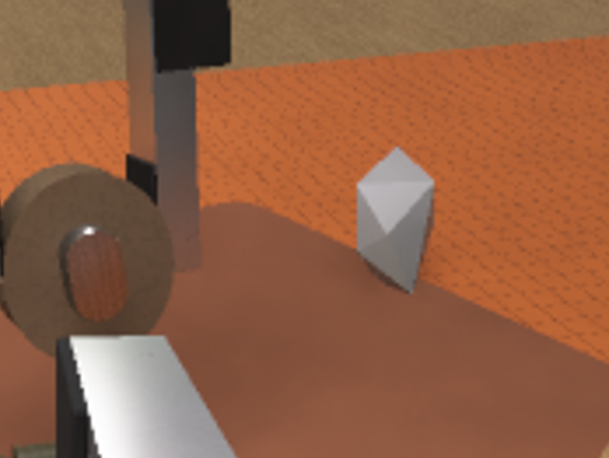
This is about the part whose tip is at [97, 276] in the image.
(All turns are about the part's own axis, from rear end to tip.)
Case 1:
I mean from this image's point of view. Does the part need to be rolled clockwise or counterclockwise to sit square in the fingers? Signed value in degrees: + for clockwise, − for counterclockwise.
+7
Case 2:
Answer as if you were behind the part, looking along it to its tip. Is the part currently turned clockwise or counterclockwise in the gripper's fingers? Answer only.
clockwise
